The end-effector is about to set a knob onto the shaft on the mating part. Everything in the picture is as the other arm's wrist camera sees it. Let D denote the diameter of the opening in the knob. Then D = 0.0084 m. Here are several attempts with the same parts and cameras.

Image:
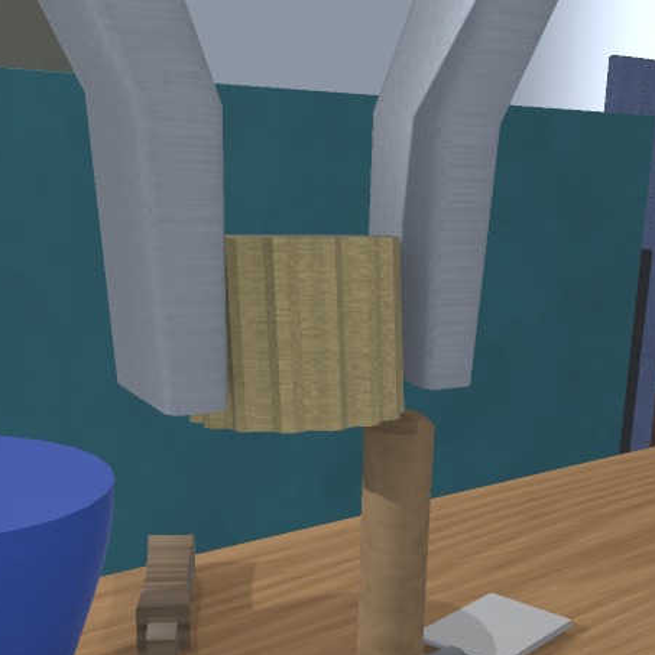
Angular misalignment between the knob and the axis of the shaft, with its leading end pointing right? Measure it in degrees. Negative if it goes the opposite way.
4
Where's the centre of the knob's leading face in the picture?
[298, 414]
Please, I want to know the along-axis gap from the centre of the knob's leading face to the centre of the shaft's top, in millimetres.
1.6 mm

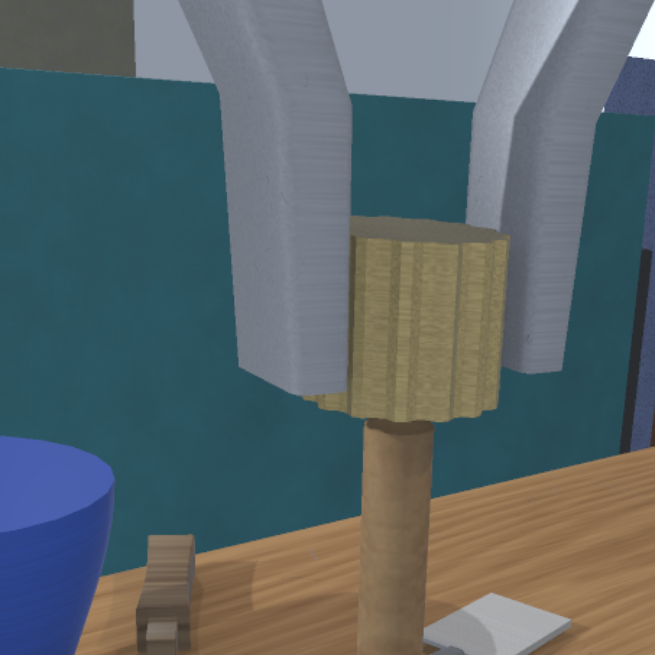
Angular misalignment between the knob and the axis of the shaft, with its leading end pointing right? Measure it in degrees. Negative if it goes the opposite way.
0
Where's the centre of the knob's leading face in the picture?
[400, 395]
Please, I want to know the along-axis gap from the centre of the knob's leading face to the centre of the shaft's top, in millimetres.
2.4 mm

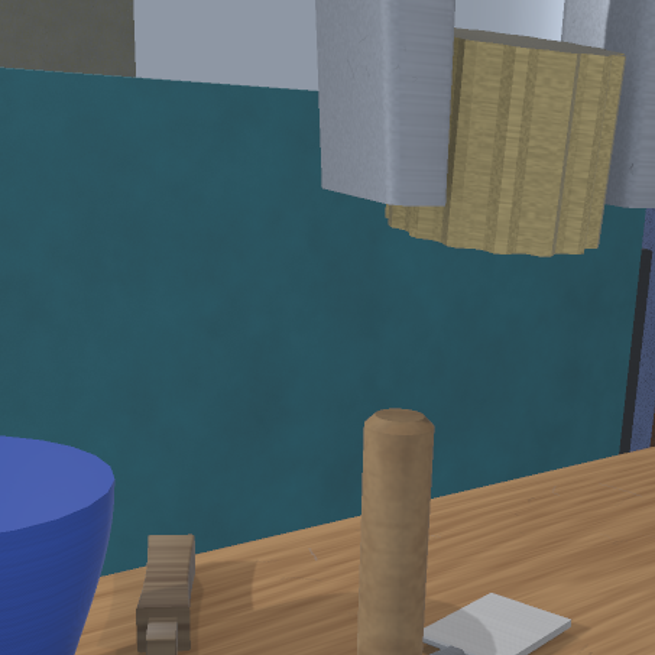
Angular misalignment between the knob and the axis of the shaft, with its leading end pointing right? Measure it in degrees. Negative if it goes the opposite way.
-2
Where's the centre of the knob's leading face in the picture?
[492, 229]
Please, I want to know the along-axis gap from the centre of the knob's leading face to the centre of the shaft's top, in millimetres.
22.3 mm

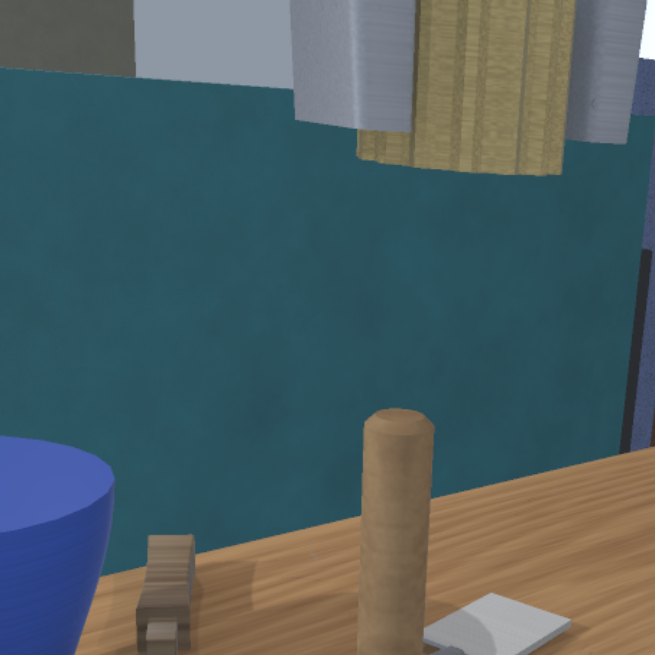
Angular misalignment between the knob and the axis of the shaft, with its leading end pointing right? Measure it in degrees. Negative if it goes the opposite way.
0
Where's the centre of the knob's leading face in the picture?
[460, 164]
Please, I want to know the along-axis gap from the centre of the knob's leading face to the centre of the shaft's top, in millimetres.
28.2 mm

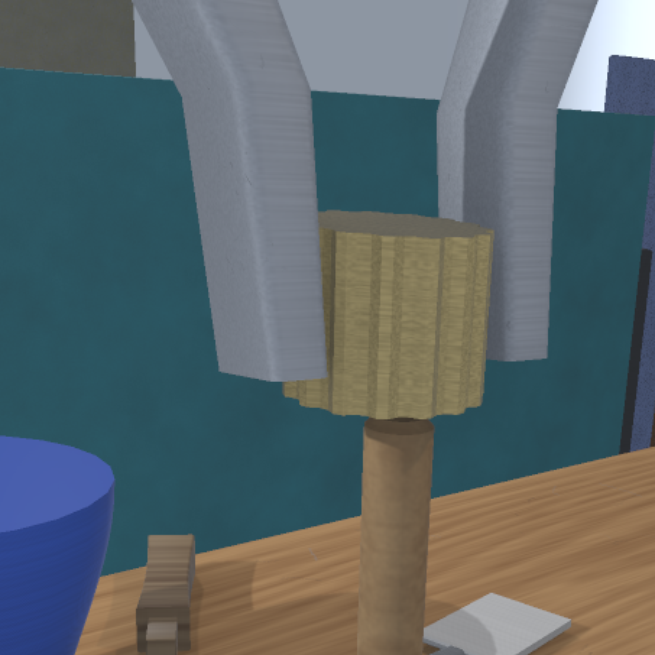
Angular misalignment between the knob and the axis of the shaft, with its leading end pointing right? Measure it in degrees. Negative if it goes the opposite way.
0
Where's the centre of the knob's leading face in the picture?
[383, 392]
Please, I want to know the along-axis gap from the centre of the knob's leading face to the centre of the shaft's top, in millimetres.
3.0 mm
